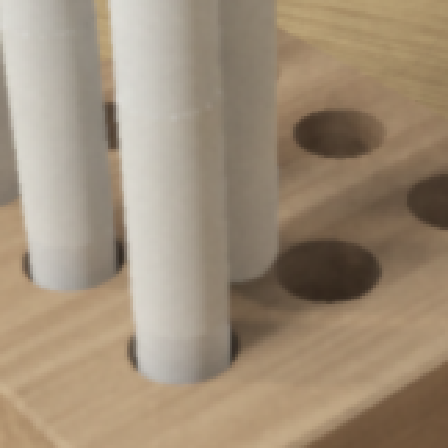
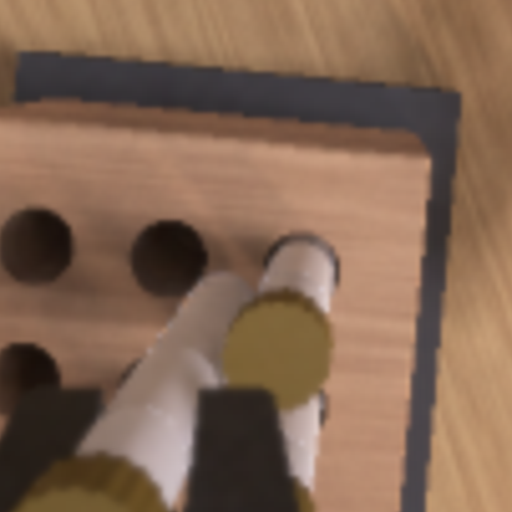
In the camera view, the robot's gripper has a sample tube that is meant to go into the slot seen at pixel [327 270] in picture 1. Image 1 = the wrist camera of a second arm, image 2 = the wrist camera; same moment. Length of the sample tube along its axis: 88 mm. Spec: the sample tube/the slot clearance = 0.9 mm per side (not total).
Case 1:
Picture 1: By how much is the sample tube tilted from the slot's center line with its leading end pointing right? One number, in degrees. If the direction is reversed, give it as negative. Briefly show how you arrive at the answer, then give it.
Leading end at [233, 257]
20 mm back along its center line: [227, 67]
If it were straight, that would be at [227, 67]
The difference has a component of 0.0 px left
At about 11.88 px/mm, that's 0.0 / 11.88 = 0.0 mm
Its back end leans asin(0.0 / 20) = 0° that way
Answer: 0

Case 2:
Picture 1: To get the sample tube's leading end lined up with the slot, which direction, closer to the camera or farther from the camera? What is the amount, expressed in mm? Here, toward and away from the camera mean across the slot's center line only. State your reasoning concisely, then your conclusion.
Leading end at [233, 257], slot at [327, 270]
Gap along the axis ≈ 2.7 mm
Pushed straight in, it lands at [234, 281]
Its miss has a component of 10.3 px closer to the camera
Scale that way ≈ 6.53 px/mm
Offset = 10.3 / 6.53 = 1.6 mm
Answer: 1.6 mm farther

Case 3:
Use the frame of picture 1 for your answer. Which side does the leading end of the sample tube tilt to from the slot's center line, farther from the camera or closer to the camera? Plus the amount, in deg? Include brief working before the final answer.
If it were straight, the sample tube would be seen about 53° from end-on
It's seen about 53° from end-on
Its back end leans 53 - 53 = 0°
Answer: 0 degrees
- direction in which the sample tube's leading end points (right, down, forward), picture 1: [0.04, 0.81, 0.59]
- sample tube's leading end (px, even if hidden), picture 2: [222, 303]
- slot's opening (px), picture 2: [168, 258]
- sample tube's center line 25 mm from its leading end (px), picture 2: [198, 346]
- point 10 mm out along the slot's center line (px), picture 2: [156, 271]
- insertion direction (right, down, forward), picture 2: [0.00, 0.04, 1.00]
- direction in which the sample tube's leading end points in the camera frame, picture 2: [0.00, 0.04, 1.00]
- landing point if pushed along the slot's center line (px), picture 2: [224, 299]
